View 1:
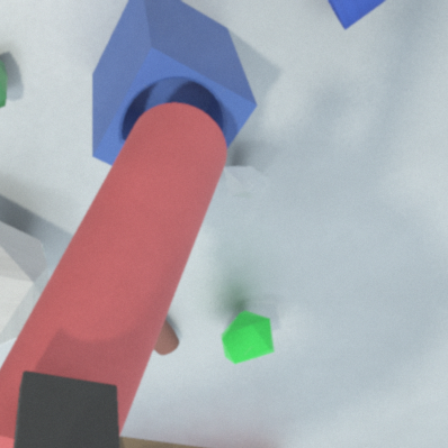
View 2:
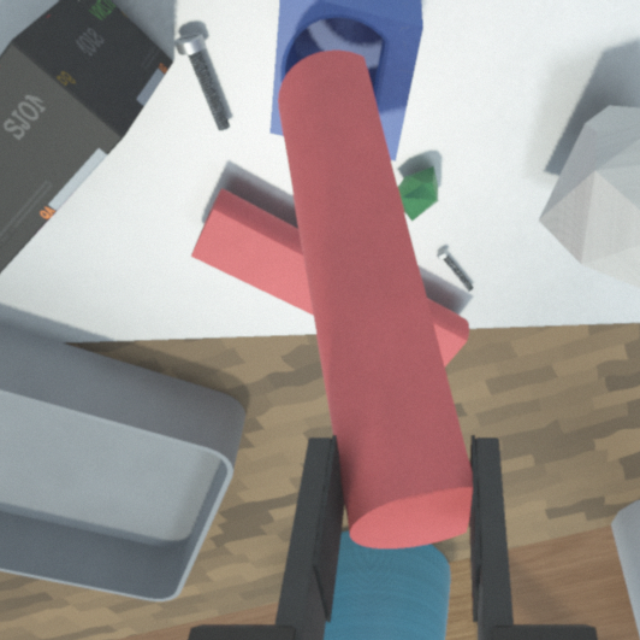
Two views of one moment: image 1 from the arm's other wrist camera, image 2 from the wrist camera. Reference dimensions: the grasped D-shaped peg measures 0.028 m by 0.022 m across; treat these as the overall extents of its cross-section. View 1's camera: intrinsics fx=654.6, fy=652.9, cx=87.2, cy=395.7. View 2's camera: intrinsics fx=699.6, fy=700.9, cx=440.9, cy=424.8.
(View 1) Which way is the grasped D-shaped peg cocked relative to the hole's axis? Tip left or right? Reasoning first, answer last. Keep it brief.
Tip at (177, 150)
50 mm back along its center line: (123, 266)
If it were straight, that would be at (196, 255)
The difference has a component of 74.6 px left
At about 4.26 px/mm, that's 74.6 / 4.26 = 17.5 mm
Its tail end leans asin(17.5 / 50) = 20° that way, so its tip points right
Final answer: Right
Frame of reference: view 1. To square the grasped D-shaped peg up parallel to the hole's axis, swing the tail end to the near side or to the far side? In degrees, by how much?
Near side, 1 degree
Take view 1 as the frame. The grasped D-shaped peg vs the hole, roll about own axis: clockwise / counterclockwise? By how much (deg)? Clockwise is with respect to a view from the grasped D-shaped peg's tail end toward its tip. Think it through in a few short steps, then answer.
Across its tip, its midline runs from (132, 132) to (223, 168)
Matched to the hole, that would run from (136, 122) to (217, 177)
So it's rolled about 14° counterclockwise
Final answer: Counterclockwise, 14 degrees
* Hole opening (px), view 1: (172, 132)
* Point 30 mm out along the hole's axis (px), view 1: (181, 184)
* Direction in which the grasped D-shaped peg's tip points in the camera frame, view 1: [0.34, -0.77, 0.55]
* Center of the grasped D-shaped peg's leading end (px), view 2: (335, 102)
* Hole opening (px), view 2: (342, 82)
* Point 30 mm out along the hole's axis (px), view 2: (335, 129)
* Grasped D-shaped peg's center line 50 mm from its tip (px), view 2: (369, 256)
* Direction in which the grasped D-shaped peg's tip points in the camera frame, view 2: [-0.22, -0.87, 0.44]
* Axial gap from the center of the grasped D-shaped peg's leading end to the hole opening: 13.4 mm
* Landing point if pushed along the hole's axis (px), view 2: (338, 83)
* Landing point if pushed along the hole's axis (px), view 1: (173, 128)
